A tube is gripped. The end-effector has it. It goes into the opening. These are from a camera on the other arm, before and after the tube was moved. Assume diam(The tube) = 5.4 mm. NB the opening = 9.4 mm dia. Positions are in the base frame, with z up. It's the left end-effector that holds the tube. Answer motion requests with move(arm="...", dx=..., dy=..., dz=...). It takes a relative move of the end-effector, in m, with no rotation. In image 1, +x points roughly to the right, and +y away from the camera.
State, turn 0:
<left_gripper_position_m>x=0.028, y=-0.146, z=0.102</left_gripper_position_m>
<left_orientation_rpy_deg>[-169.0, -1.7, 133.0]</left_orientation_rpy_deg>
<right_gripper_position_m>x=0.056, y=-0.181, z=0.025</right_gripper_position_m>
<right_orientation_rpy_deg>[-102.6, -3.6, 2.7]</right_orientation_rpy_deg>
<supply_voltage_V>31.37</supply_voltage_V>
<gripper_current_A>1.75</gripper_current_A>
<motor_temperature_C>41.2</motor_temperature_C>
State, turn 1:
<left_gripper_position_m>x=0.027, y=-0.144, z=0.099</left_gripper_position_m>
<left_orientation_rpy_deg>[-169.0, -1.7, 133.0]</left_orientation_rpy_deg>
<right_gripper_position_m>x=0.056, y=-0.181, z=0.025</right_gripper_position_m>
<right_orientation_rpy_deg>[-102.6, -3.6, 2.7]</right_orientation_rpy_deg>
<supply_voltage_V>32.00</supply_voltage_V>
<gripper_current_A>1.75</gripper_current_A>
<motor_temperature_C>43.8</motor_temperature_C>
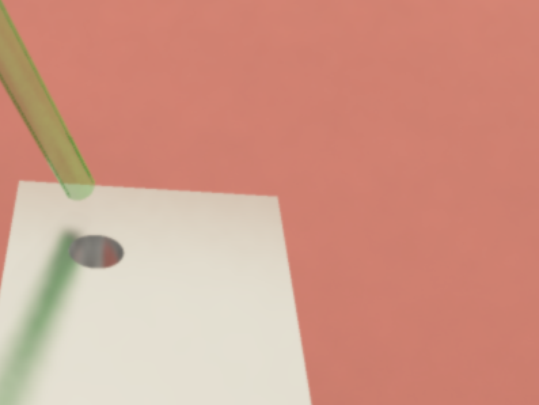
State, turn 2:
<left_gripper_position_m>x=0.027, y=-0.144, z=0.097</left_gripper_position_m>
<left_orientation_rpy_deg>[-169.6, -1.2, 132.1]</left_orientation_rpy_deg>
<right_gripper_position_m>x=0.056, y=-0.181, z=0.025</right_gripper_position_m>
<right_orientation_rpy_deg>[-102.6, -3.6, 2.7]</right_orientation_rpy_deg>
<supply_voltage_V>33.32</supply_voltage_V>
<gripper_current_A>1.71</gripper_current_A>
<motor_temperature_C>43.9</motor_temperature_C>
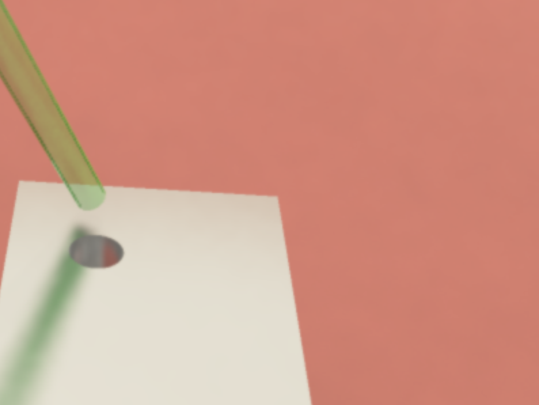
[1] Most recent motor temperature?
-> 43.9 C
